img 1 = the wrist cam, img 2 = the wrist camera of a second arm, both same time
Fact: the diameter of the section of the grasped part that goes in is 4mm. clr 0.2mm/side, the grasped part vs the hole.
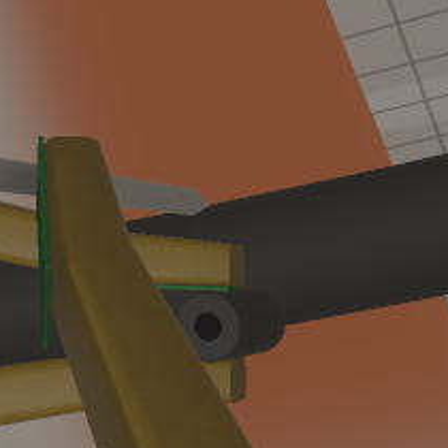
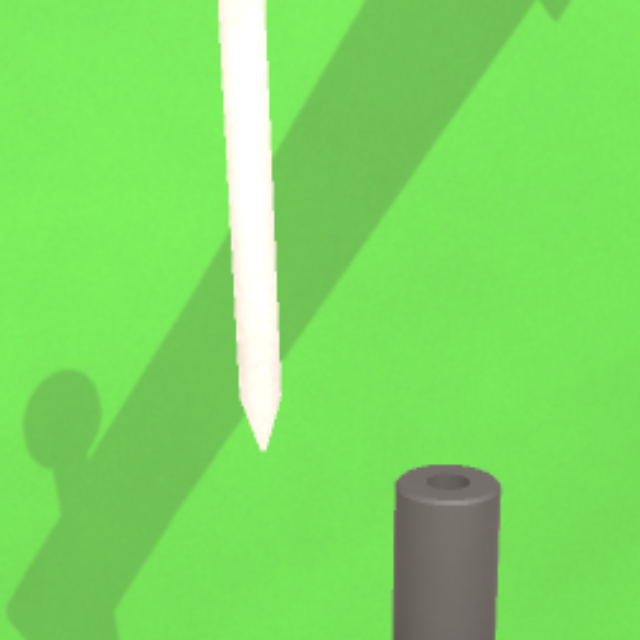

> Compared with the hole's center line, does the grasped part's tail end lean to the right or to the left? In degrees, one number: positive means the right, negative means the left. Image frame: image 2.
-1.3
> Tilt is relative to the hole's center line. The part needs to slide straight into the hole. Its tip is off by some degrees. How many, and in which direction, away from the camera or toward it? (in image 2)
9.6 degrees, away from the camera.
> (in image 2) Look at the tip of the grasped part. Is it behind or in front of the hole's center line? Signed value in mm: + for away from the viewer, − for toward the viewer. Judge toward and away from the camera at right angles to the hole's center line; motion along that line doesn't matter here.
2
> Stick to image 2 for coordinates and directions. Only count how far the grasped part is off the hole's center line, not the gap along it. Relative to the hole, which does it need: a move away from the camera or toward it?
toward
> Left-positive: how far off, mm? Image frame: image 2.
18 mm
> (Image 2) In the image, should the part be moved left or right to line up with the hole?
Right
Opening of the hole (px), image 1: [207, 326]
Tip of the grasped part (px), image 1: [207, 204]
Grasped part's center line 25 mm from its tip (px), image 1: [130, 193]
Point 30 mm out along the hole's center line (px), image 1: [147, 333]
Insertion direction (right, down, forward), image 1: [0.42, 0.20, 0.89]
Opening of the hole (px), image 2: [448, 481]
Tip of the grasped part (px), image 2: [263, 449]
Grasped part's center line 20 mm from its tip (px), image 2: [254, 263]
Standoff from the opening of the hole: 3 mm
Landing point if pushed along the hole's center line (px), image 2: [263, 473]
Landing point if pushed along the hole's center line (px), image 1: [211, 205]
